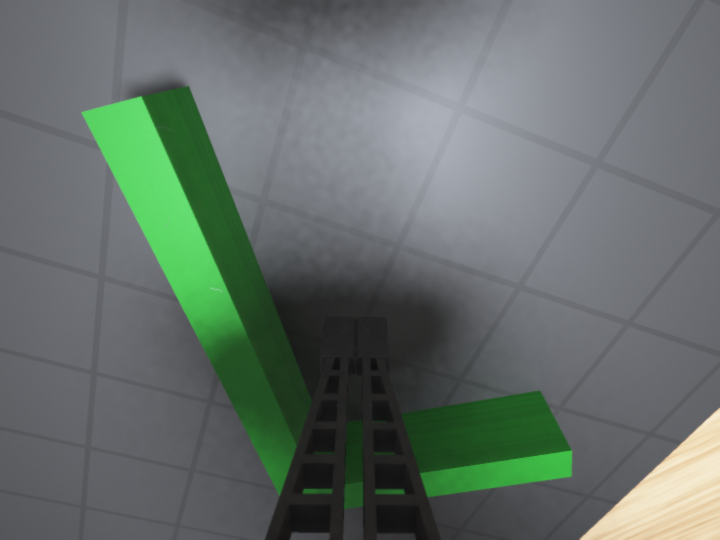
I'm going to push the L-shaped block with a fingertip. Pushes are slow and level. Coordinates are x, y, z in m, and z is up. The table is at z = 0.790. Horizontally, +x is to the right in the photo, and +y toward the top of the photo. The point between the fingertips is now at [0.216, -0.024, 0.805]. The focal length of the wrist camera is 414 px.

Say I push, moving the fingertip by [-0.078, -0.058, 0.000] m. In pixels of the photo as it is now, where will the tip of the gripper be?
[173, 436]

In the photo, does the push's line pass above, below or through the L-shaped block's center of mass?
Above it

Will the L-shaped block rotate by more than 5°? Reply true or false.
true

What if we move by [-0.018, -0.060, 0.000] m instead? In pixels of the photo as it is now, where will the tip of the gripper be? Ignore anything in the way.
[313, 438]
